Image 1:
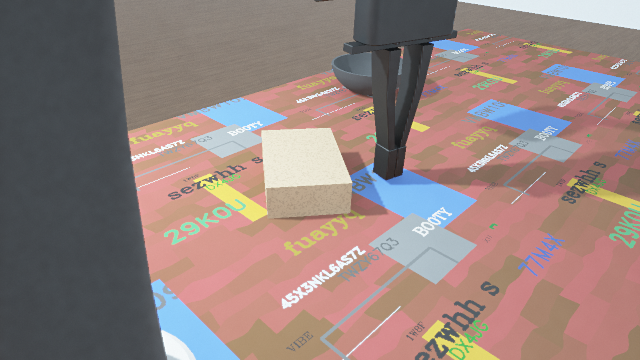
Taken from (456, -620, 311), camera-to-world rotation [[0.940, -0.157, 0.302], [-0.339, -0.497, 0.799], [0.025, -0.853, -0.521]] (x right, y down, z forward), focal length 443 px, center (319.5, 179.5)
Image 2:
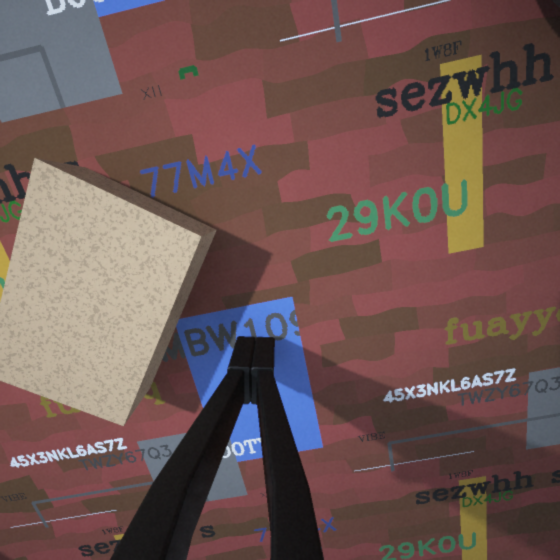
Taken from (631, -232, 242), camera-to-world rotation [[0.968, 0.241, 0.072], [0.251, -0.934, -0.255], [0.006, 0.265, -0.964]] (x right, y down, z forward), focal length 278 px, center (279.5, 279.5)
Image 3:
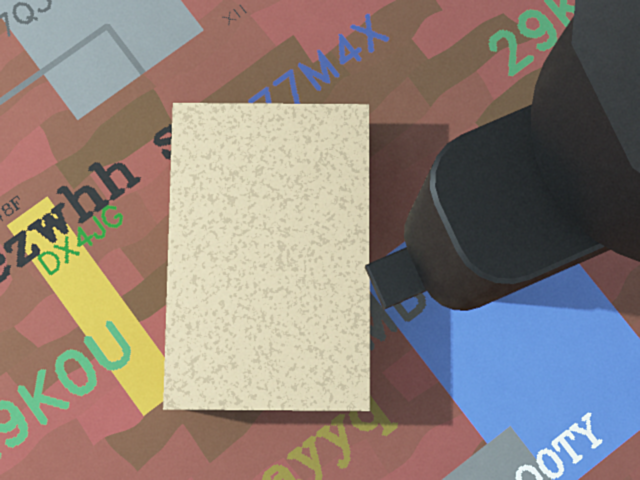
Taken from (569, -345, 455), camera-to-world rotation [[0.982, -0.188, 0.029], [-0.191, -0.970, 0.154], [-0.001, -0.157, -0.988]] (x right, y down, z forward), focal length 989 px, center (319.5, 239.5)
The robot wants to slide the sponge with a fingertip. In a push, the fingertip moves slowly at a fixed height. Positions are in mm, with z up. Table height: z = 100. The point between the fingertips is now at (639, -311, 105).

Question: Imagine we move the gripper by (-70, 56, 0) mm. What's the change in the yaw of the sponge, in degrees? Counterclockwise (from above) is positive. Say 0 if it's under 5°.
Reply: 37

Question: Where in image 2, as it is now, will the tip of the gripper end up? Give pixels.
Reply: (140, 220)
